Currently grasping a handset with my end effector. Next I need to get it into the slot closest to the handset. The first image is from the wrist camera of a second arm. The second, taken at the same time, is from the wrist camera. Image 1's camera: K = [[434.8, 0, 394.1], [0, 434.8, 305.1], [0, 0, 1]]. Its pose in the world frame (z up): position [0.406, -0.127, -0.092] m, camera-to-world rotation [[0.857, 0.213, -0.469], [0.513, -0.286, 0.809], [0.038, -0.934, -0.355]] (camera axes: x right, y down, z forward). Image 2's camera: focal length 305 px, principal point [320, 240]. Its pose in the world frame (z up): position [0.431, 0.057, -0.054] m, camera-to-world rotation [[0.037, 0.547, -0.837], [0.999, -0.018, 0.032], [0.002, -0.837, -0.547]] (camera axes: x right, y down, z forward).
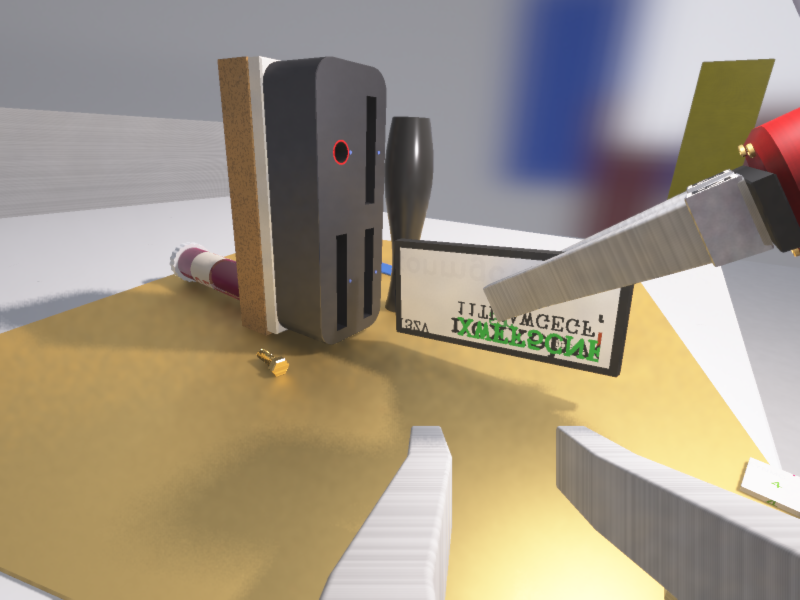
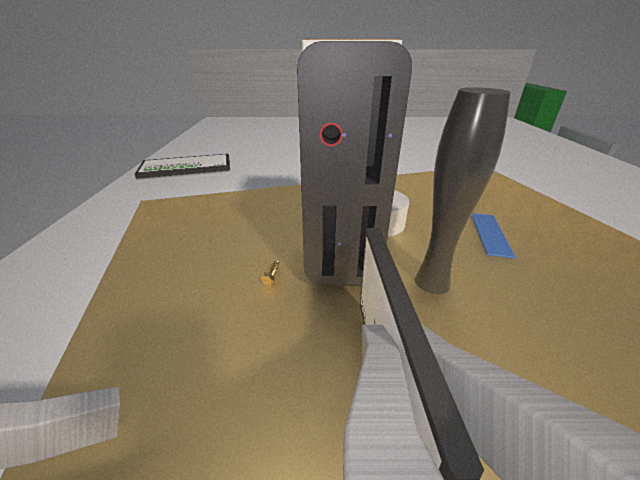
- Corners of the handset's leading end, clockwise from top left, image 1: [393, 242], [398, 240], [400, 326], [396, 329]
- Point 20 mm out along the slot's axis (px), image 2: [368, 261]
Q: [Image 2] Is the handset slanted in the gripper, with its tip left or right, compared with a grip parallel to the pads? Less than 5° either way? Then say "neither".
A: neither
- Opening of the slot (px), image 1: [368, 274]
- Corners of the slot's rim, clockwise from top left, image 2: [362, 205], [376, 206], [368, 277], [356, 276]
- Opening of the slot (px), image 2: [365, 244]
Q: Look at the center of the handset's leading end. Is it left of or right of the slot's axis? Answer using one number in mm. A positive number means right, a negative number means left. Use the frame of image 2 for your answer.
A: -0.7
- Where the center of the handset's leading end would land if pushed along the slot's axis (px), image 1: [368, 278]
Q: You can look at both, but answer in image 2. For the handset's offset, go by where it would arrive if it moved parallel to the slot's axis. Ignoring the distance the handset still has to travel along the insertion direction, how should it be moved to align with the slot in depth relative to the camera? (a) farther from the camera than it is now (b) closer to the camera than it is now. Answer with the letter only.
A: b
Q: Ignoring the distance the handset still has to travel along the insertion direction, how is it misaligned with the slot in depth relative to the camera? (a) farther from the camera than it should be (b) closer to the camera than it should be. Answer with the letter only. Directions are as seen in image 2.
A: a
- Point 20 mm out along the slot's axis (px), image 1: [394, 280]
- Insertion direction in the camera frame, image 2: [0.04, -0.55, 0.84]
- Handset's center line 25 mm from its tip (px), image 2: [375, 292]
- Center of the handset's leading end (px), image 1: [397, 286]
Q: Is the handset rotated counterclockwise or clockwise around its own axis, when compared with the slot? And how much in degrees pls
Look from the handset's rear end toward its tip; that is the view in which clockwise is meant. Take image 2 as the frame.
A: 0°
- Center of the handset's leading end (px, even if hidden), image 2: [368, 267]
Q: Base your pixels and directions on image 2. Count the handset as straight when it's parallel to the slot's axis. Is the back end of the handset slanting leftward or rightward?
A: It slants rightward.
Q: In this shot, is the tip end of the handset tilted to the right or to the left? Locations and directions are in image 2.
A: It's tilted to the left.
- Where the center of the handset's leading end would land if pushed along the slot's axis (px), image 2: [365, 247]
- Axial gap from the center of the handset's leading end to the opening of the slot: 22.6 mm
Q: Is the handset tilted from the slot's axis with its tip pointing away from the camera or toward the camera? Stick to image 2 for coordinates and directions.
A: Away
